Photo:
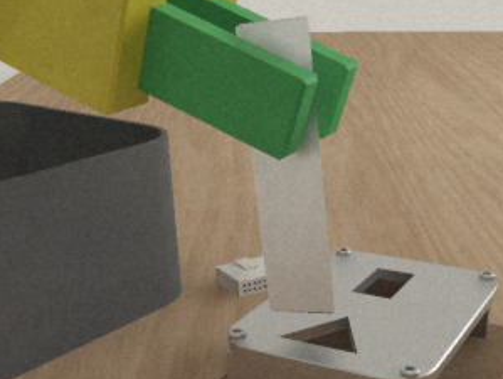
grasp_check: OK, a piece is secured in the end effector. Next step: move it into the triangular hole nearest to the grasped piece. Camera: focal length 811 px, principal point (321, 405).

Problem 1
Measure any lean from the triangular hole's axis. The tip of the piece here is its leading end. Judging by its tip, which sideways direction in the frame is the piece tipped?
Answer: Right

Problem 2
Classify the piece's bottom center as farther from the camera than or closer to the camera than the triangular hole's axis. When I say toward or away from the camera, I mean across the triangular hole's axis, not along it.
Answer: Farther

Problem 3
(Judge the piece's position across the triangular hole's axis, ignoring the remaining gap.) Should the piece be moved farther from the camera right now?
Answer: No

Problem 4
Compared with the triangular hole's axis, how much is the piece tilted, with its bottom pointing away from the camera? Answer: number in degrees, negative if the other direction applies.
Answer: -8

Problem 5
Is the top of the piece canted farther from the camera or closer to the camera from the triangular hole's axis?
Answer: Farther

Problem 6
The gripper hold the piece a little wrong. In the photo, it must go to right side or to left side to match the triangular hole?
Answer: Right side

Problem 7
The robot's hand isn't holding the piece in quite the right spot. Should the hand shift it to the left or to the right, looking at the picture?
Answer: It should shift it to the right.
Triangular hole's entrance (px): (327, 335)
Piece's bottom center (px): (310, 307)
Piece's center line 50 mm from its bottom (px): (292, 130)
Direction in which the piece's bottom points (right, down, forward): [0.09, 0.92, 0.39]
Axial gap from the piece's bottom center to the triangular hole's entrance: 8.0 mm
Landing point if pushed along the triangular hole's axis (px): (310, 331)
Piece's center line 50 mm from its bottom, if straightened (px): (310, 133)
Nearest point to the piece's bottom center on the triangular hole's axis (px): (327, 310)
